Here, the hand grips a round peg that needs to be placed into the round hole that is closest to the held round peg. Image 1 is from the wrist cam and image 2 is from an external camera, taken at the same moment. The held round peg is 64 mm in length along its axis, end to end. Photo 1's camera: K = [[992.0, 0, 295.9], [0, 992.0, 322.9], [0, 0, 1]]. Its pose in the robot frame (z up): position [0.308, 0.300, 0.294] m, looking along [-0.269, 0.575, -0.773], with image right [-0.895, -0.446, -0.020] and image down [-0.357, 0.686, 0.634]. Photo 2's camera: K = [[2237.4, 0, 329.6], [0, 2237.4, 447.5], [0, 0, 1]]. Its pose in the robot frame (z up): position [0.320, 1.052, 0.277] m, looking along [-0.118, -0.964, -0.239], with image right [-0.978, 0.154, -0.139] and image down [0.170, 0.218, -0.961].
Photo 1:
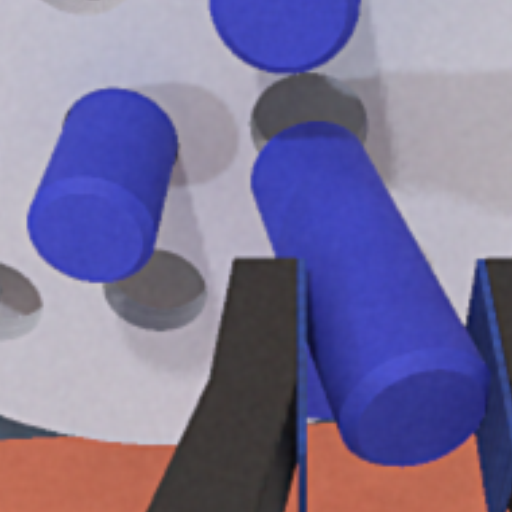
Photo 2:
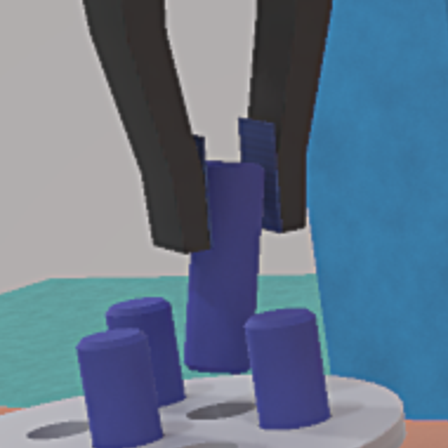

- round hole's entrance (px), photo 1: (308, 127)
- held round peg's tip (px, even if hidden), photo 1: (307, 170)
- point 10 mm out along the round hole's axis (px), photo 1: (308, 154)
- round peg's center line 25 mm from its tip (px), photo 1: (343, 250)
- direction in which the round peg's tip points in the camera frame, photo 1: [-0.22, -0.62, 0.75]
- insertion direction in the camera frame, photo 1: [0.02, -0.63, 0.77]
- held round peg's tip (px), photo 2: (217, 371)
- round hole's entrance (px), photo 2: (221, 410)
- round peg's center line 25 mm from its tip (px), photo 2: (222, 289)
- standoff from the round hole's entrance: 12.6 mm
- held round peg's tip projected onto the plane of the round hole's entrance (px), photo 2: (223, 411)
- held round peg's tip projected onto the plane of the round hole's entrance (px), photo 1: (308, 135)

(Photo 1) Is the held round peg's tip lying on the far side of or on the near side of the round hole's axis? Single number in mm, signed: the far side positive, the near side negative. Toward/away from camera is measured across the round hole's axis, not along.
+1.6

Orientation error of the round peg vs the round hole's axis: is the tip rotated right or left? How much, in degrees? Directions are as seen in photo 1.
14.2° left

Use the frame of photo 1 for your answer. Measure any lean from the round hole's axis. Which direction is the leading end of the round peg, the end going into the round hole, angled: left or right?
left
